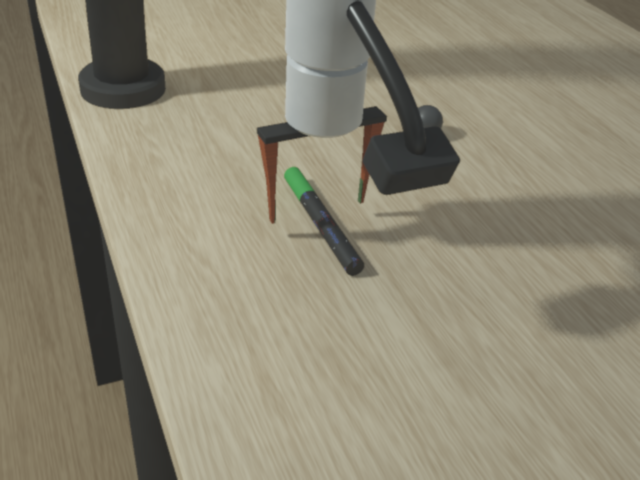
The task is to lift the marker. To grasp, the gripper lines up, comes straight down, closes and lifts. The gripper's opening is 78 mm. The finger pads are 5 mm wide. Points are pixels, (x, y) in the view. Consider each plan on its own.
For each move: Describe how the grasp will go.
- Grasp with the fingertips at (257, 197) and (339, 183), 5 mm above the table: It's held firmly, and lifts cleanly.
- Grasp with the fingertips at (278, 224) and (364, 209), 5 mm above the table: It's held firmly, and lifts cleanly.
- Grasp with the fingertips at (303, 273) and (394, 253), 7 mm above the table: It's held firmly, and lifts cleanly.
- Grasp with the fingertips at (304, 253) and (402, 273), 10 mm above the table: A finger catches its edge, and pushes it aside.
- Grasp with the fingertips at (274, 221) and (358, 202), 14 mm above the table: It slips out of the fingers as they lift.
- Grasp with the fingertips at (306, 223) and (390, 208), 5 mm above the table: It's held firmly, and lifts cleanly.
